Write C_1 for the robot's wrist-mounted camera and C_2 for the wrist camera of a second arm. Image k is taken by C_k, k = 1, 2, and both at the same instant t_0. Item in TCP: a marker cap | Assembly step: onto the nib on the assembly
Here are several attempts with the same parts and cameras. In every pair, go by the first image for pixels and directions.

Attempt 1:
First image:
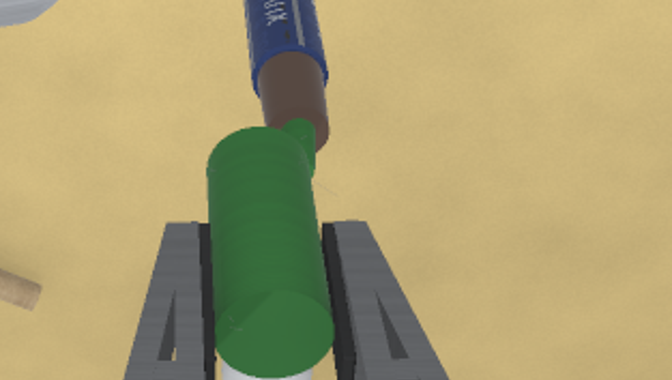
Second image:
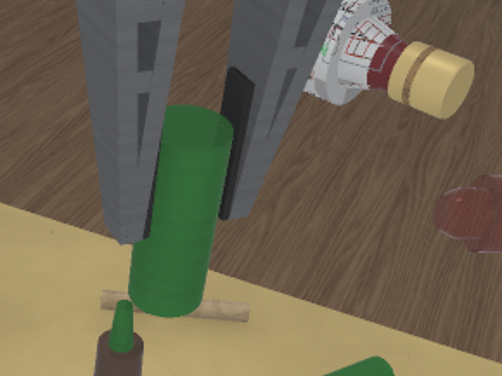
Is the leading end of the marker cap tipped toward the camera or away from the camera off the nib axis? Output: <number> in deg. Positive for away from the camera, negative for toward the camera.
0
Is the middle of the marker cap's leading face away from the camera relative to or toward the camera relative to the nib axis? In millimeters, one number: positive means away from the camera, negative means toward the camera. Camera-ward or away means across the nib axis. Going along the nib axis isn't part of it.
-3.7
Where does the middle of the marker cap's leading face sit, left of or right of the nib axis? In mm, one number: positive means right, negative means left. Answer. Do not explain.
-6.4
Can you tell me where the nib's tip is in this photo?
(304, 172)

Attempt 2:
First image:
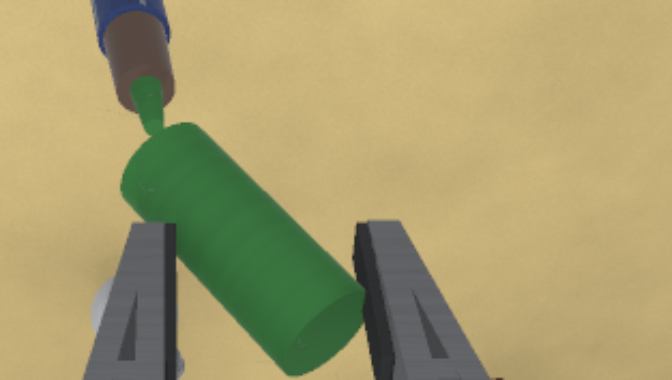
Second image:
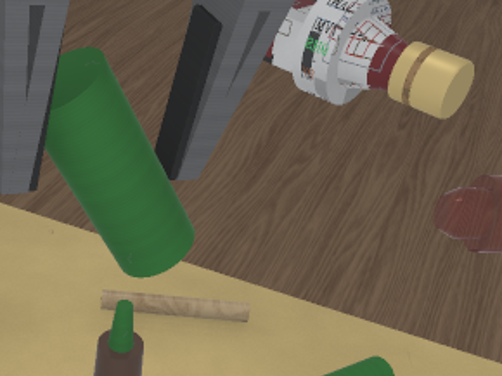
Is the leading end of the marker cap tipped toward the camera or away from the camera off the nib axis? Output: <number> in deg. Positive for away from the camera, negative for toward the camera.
-15
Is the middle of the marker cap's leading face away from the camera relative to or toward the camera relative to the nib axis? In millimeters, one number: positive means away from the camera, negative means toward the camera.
-6.9
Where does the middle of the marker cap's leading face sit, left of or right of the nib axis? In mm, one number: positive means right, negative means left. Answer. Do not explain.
0.0
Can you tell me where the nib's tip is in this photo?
(154, 127)

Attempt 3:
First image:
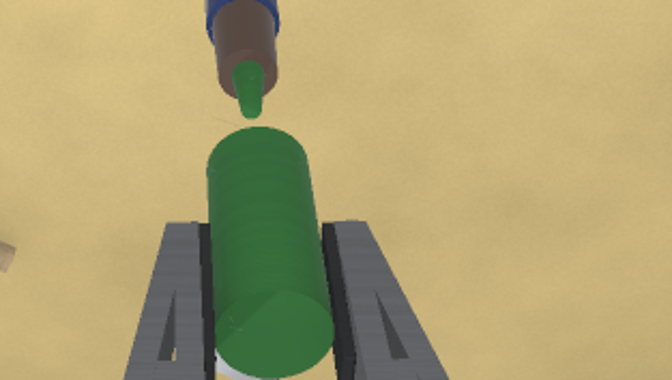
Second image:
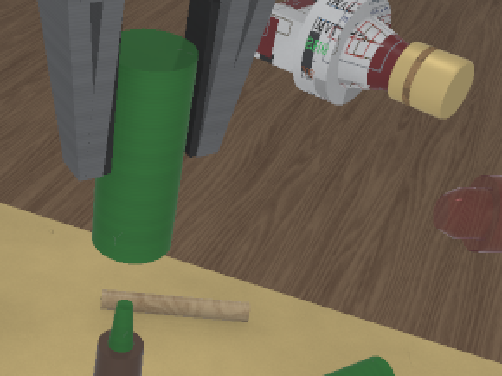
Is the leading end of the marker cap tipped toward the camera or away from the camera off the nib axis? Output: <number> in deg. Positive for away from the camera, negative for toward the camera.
0
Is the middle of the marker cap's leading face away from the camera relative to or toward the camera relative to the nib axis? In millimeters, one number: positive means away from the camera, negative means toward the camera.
0.0
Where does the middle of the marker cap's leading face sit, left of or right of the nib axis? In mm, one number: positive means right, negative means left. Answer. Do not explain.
0.0
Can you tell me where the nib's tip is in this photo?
(251, 110)

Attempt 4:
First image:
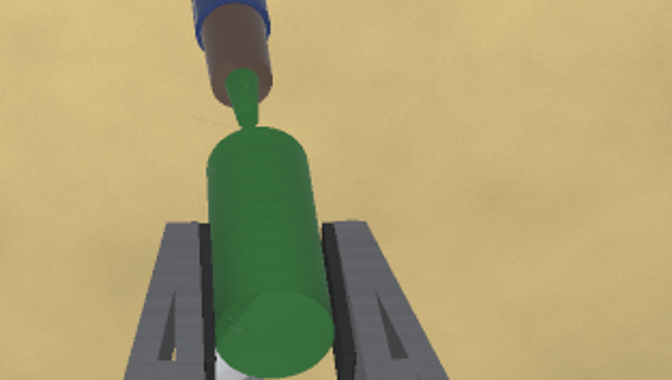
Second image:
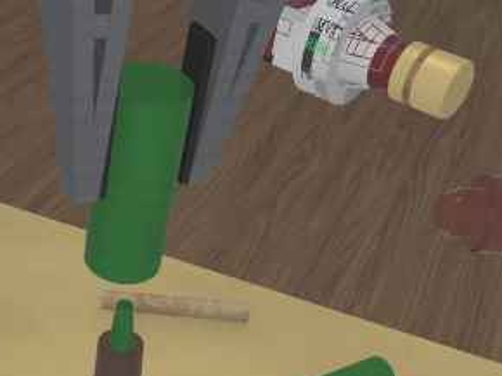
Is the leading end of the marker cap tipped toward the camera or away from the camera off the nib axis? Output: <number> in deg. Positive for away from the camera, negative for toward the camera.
1
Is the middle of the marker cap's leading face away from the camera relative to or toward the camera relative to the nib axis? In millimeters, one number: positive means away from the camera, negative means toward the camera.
1.9
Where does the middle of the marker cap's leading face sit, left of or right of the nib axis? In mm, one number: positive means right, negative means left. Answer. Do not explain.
0.1
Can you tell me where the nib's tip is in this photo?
(248, 120)

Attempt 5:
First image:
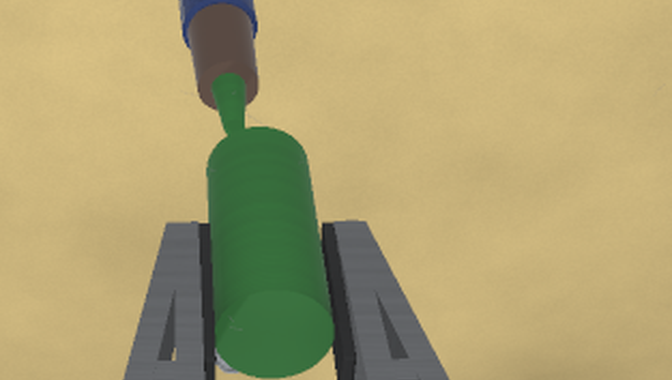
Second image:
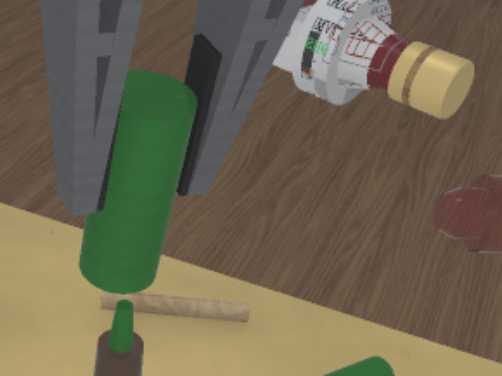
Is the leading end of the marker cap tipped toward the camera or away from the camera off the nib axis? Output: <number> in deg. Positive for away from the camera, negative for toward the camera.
5
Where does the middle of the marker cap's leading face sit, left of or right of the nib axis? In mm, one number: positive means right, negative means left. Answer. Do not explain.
2.3
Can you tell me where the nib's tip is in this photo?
(234, 128)

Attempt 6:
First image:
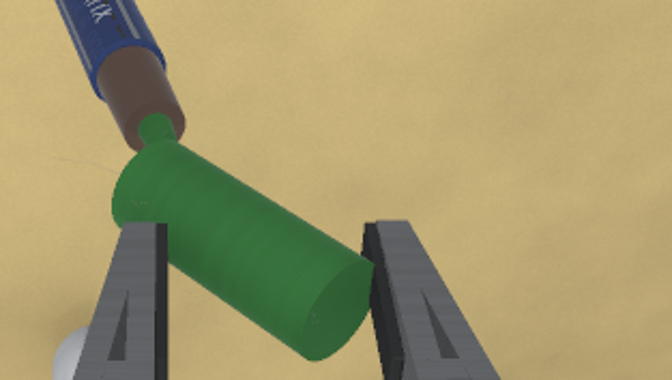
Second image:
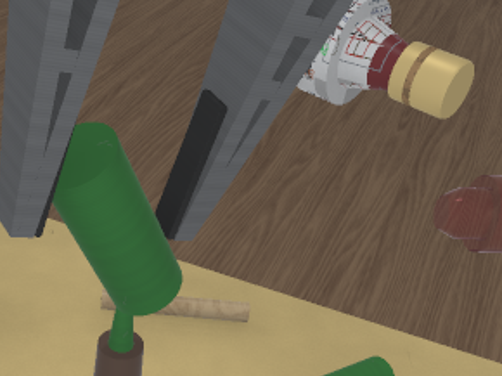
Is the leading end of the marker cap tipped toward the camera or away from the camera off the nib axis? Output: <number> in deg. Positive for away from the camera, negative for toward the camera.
-11
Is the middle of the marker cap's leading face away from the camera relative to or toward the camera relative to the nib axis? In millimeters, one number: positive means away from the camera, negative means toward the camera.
-1.5
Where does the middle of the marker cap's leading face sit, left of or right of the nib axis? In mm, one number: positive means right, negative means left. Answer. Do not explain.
-4.1
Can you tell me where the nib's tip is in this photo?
(173, 167)
